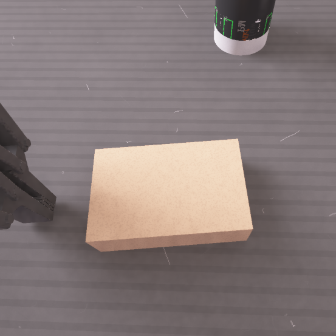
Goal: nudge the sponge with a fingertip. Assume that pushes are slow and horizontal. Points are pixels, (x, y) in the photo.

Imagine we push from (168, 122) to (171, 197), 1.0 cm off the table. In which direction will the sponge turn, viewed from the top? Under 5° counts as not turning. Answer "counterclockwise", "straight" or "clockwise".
straight
